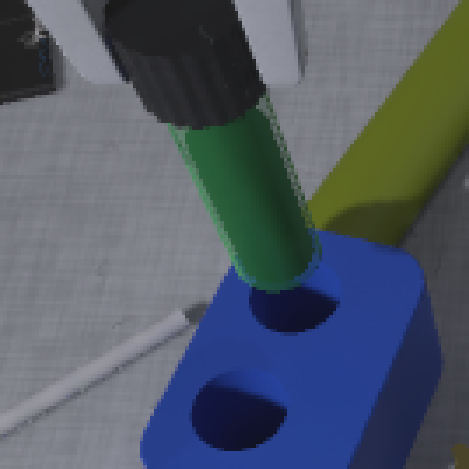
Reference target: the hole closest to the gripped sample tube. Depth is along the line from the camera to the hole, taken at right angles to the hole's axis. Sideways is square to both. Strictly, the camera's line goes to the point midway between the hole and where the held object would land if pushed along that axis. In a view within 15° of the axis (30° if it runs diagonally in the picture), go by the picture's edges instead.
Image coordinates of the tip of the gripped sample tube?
[279, 259]
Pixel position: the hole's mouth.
[295, 295]
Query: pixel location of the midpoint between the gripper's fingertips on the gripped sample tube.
[198, 74]
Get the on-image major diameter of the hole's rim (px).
93 px
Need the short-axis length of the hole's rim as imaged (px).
73 px
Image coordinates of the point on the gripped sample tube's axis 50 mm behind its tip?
[176, 8]
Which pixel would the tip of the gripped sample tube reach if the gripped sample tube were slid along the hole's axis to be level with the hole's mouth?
[303, 319]
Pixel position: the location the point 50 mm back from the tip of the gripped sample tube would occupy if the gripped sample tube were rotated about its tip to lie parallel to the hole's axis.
[177, 1]
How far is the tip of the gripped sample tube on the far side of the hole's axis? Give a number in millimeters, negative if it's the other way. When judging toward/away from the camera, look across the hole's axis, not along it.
-5
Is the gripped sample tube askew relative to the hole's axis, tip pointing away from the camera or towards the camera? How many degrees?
Away, 1.2°
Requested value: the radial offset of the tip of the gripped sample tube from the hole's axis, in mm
5 mm
